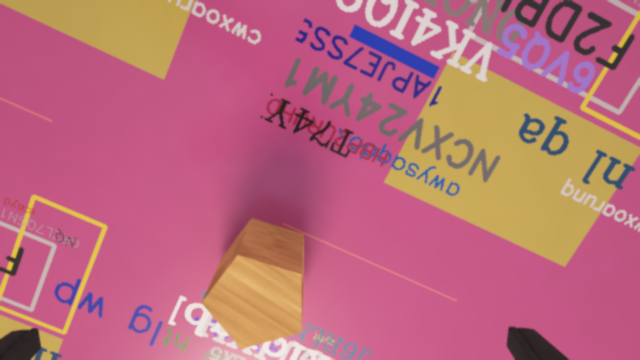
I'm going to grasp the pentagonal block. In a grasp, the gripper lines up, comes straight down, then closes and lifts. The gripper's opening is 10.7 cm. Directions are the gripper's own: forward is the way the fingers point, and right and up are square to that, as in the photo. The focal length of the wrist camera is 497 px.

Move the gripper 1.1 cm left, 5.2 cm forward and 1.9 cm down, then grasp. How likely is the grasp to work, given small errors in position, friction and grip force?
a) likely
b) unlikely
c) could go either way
c
